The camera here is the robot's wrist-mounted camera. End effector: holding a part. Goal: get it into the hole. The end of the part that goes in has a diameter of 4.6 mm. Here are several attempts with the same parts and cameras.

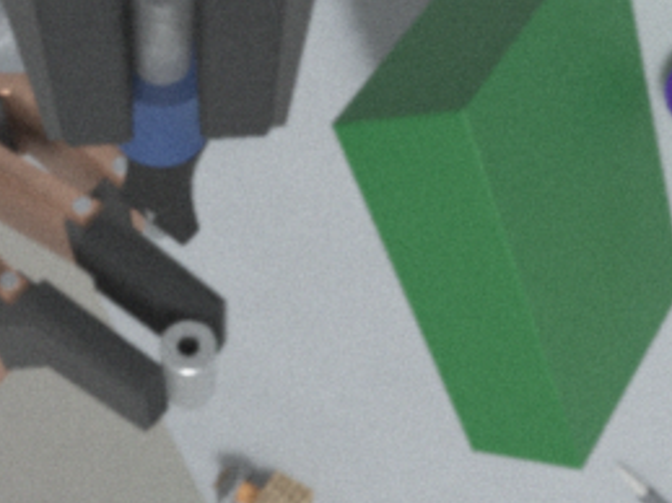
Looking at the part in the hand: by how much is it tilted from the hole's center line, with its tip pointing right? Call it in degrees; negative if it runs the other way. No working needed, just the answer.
-3
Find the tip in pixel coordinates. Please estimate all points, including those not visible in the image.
(158, 227)
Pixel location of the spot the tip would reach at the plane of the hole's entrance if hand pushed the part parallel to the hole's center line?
(170, 385)

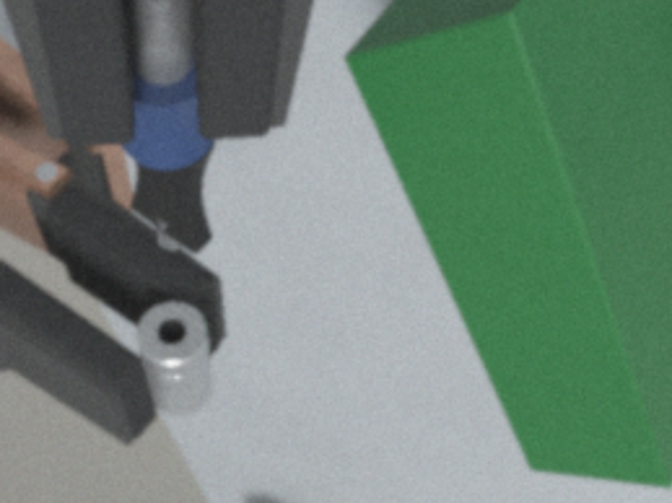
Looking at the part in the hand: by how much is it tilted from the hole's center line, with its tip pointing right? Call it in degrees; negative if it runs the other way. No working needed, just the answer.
-2
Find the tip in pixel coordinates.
(172, 237)
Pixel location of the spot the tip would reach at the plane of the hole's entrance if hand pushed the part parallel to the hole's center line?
(182, 322)

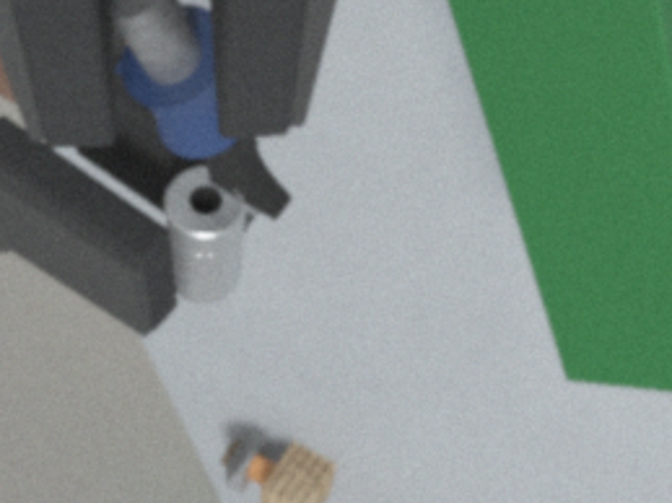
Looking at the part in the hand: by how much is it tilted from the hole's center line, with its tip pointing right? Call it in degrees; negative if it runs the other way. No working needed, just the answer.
18
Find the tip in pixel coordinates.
(257, 202)
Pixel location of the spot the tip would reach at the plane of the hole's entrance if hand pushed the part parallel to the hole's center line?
(256, 212)
